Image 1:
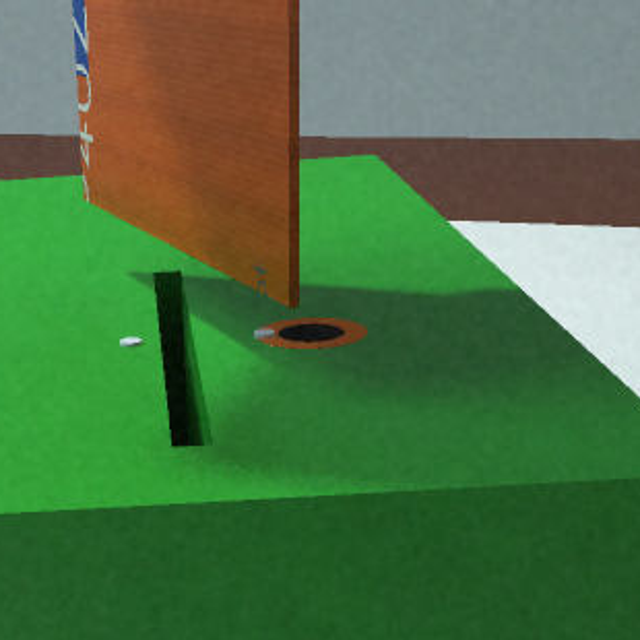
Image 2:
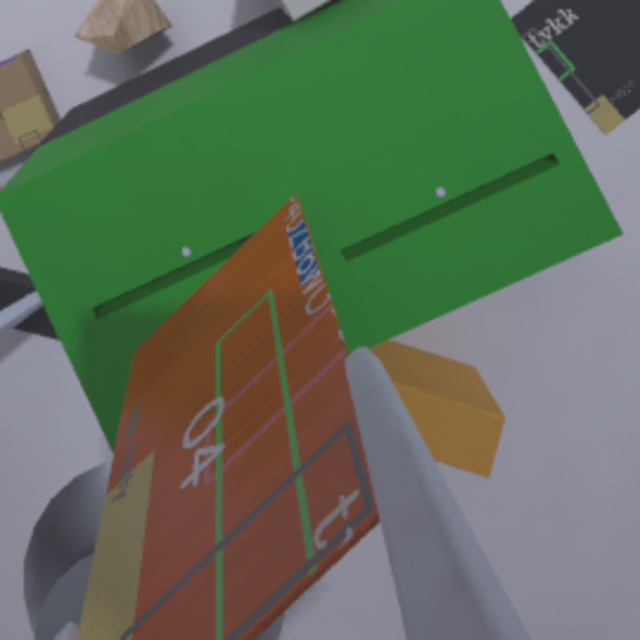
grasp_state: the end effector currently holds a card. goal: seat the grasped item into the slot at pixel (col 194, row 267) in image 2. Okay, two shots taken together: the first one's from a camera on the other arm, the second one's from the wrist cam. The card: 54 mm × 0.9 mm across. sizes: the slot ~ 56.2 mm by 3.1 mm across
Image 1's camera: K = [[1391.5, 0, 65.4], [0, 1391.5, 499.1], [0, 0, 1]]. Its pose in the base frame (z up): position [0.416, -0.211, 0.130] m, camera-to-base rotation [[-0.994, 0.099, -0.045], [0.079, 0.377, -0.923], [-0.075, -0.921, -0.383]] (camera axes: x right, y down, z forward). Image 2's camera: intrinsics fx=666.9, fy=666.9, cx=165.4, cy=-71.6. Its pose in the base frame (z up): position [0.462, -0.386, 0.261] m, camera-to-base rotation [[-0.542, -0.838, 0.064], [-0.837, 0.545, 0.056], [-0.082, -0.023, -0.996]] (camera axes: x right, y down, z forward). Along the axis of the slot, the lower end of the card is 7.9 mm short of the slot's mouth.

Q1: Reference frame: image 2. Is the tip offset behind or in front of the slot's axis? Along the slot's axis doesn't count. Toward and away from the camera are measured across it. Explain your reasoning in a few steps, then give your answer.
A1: Image 2: tip at [215, 273], slot at [194, 267]
Image 1: tip at [172, 245], slot at [177, 341]
Let g be the gap along the axis, d the offset away from image 2's camera, and s the offset to the right in image 2
s ≈ 5.2 mm
In image 2 it looks 0.8 mm out along the axis: 0.43 g + 0.9 d - 0.03 s = 0.8
In image 1 it looks 9.2 mm out along the axis: 0.96 g - 0.13 d + 0.25 s = 9.2
Solving: g = 7.9 mm, d = -2.7 mm
So: In front
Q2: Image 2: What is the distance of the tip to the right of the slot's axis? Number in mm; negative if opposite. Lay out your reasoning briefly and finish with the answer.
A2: Tip at [215, 273], slot at [194, 267]
Gap along the axis ≈ 7.9 mm
Pushed straight in, it lands at [215, 258]
Its miss has a component of 21.1 px to the right
Scale that way ≈ 4.04 px/mm
Offset = 21.1 / 4.04 = 5.2 mm
So: 5.2
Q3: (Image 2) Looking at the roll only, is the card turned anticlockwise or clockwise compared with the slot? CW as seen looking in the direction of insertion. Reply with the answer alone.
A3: Anticlockwise
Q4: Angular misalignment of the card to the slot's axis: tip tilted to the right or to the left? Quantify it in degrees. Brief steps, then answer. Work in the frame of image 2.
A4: Tip at [215, 273]
50 mm back along its center line: [215, 428]
If it were straight, that would be at [213, 425]
The difference has a component of 2.2 px to the right
At about 6.22 px/mm, that's 2.2 / 6.22 = 0.4 mm
Its rear end leans asin(0.4 / 50) = 0° that way
So: 0°
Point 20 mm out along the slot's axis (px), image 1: [167, 124]
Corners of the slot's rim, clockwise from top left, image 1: [153, 272], [180, 270], [213, 444], [171, 447]
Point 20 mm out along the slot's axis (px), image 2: [190, 311]
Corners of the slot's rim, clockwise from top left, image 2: [91, 308], [293, 214], [299, 225], [97, 319]
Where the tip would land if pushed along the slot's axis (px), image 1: [176, 324]
